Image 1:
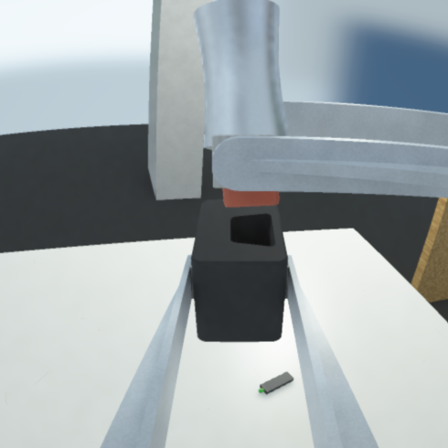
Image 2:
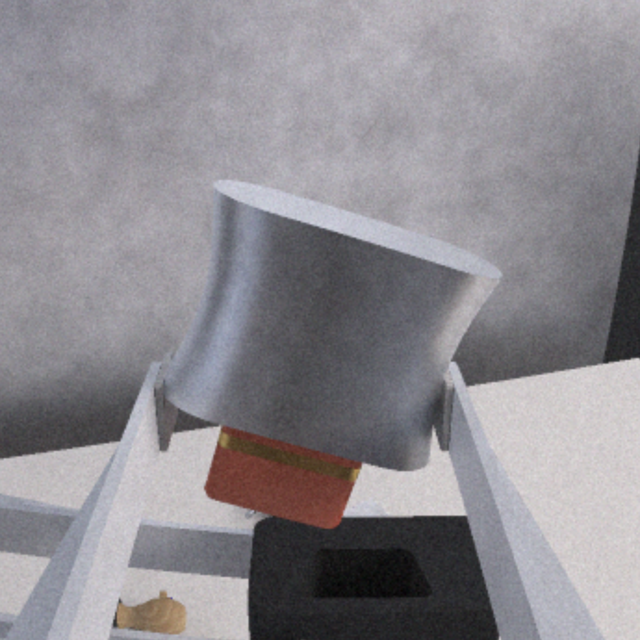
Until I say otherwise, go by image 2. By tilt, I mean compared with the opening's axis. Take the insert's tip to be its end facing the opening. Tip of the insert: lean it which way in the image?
Right

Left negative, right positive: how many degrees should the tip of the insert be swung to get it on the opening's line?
17°

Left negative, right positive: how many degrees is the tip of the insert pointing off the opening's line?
-17°

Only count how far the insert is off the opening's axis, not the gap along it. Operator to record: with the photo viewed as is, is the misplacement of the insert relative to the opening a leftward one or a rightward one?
Leftward

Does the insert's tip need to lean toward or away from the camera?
It needs to lean away from the camera.

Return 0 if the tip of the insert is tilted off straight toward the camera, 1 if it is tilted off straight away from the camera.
0

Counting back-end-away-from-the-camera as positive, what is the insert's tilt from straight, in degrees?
5 degrees

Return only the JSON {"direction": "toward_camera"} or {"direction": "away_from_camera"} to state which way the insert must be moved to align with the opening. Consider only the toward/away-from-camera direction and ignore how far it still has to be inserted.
{"direction": "toward_camera"}

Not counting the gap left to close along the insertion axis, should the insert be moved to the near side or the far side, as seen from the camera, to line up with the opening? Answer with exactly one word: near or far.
near
